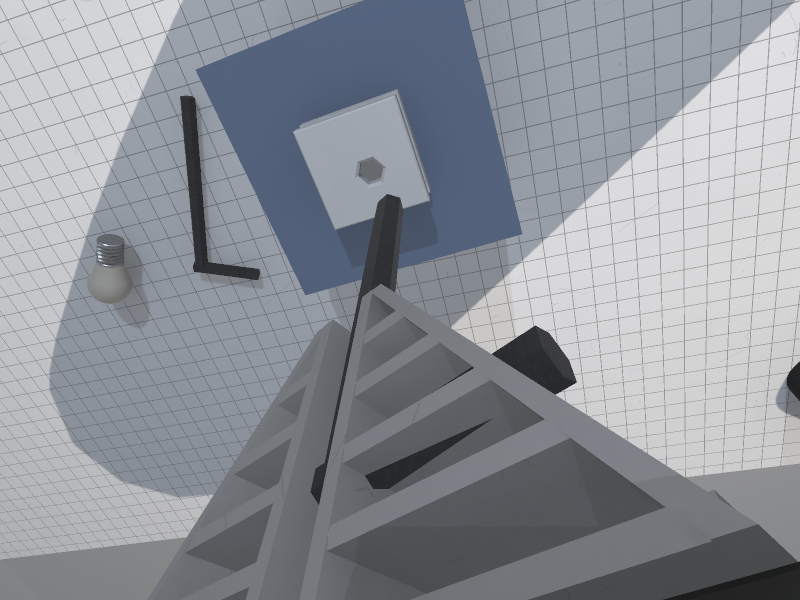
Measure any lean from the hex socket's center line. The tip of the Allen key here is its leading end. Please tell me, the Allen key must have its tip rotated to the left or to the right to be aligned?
To the right.
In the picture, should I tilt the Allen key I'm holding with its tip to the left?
No
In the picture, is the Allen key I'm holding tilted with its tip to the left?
Yes
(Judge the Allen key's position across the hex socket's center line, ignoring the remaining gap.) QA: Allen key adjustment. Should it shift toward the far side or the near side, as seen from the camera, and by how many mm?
Near side, 1 mm
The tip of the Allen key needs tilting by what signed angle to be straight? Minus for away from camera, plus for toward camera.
-3°
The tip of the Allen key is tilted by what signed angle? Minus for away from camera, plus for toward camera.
+3°
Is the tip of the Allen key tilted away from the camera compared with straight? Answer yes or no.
no
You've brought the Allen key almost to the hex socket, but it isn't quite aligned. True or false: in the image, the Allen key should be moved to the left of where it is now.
True
